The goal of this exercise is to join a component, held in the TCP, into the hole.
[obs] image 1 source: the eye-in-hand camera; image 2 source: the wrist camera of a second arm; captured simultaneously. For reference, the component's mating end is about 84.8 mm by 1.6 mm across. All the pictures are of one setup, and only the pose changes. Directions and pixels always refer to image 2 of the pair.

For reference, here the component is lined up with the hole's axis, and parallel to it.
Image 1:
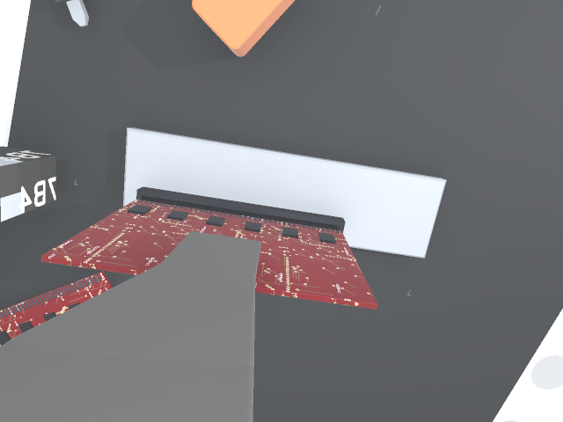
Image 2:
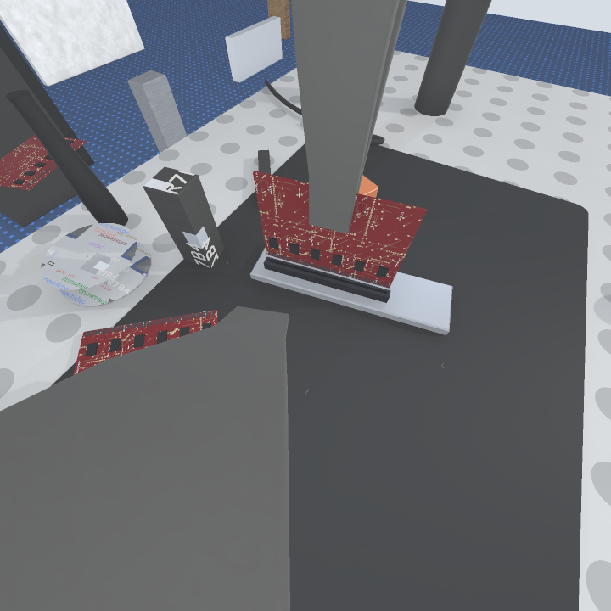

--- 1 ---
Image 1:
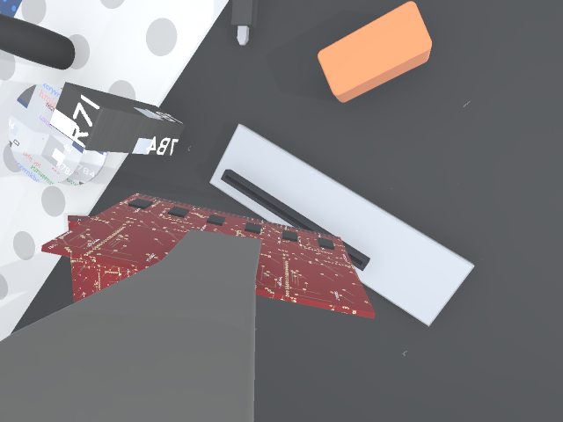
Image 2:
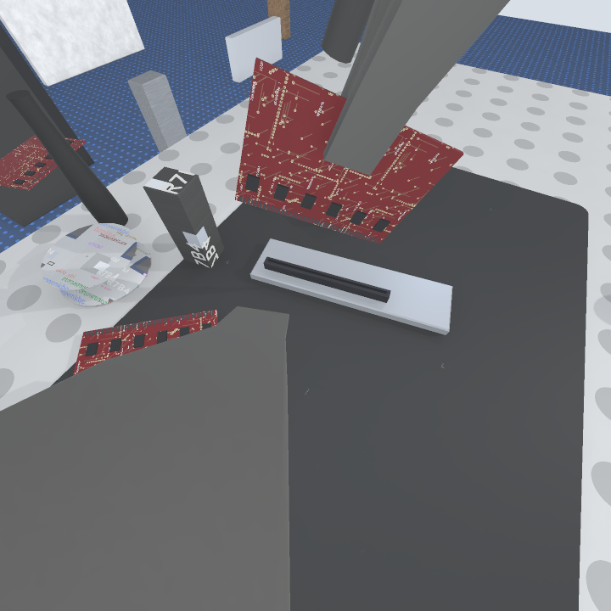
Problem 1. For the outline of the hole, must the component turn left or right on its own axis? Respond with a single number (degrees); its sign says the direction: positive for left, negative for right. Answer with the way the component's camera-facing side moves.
+16
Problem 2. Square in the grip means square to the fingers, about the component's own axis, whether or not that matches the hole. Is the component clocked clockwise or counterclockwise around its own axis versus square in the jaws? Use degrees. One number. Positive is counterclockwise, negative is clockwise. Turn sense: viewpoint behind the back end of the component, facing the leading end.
-4
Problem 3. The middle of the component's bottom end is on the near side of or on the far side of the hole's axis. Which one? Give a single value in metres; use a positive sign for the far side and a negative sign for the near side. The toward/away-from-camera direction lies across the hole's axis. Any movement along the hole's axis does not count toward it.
+0.0027
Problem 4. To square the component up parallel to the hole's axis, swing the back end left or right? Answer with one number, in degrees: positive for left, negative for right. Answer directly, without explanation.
+19
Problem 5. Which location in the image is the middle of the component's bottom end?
(312, 222)

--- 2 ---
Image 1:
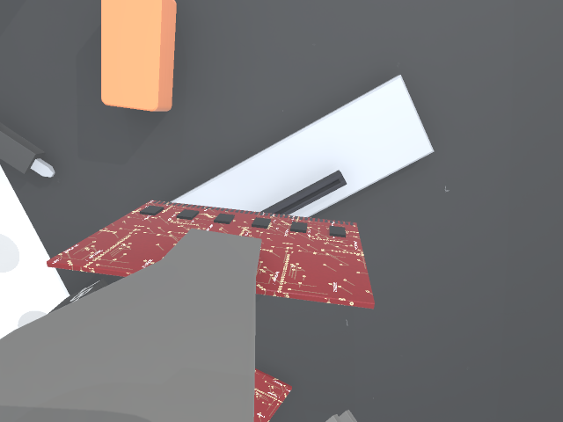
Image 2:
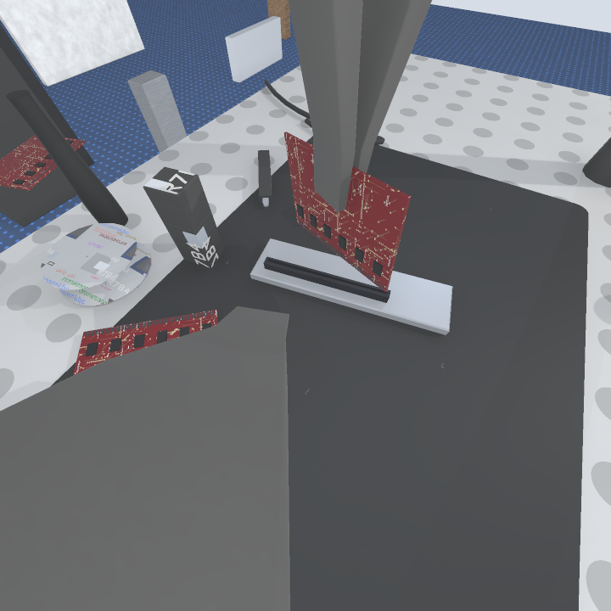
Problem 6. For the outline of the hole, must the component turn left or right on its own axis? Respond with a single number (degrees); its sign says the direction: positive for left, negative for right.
-33
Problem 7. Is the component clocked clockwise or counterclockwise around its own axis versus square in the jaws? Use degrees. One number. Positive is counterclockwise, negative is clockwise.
+4
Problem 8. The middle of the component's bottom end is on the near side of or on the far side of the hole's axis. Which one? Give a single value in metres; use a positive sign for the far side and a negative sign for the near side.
+0.0080
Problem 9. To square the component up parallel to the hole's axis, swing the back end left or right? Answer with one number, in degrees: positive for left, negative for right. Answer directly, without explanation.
-7
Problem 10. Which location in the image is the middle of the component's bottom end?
(337, 253)

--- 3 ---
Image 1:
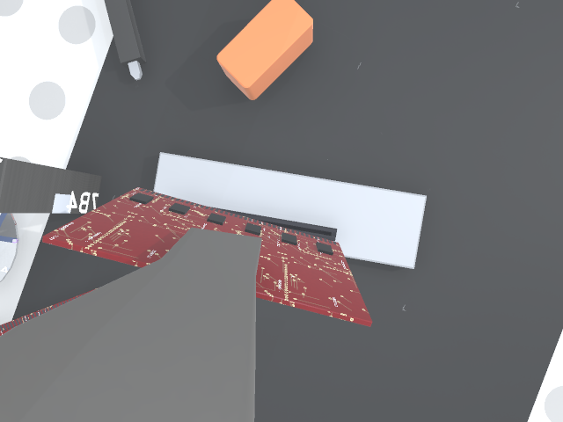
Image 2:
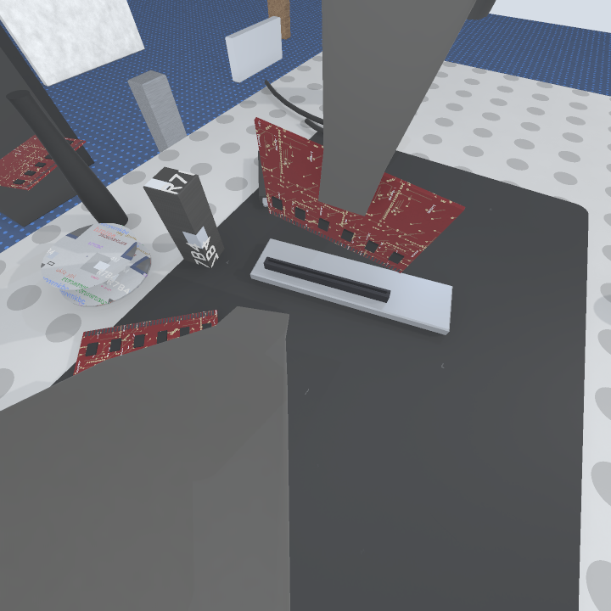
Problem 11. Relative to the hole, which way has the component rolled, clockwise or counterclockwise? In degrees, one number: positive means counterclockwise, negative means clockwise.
-7
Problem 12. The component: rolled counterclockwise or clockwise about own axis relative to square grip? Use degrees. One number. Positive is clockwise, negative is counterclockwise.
+7
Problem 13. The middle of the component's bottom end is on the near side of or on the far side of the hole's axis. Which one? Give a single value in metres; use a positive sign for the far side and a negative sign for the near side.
+0.0014
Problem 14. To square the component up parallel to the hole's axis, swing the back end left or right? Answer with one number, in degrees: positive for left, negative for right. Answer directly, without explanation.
+4
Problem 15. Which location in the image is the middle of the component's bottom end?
(333, 241)

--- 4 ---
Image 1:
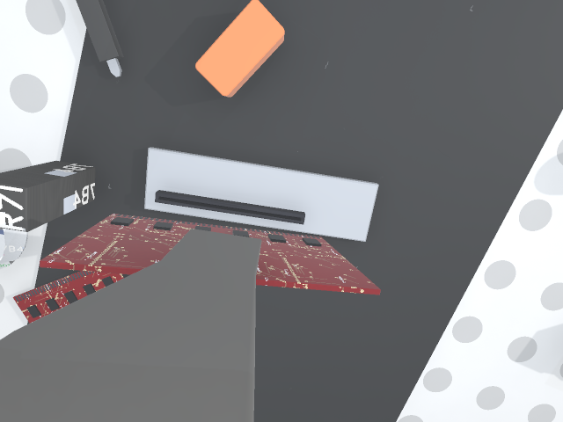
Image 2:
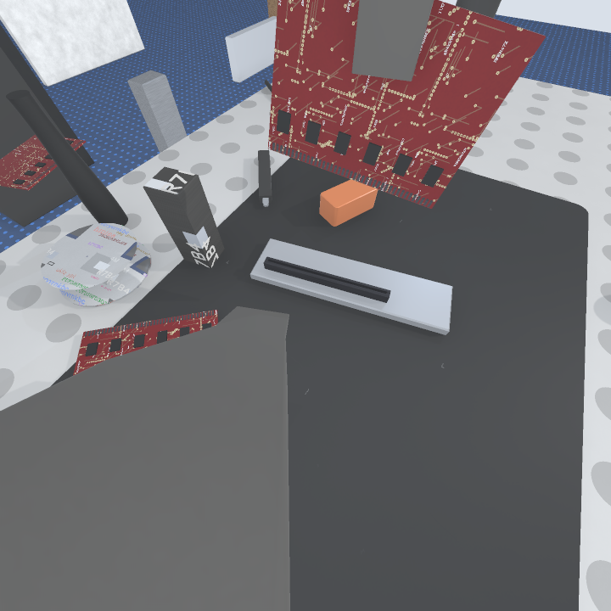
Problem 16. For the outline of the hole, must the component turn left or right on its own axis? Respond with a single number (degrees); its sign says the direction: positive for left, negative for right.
0
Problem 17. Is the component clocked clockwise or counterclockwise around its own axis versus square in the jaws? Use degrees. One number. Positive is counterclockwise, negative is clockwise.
-1
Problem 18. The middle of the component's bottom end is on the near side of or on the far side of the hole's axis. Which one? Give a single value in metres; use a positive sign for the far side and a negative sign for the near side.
+0.0096
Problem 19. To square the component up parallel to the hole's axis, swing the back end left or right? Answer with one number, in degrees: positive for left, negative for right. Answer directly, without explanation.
+9
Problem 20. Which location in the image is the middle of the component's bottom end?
(348, 177)
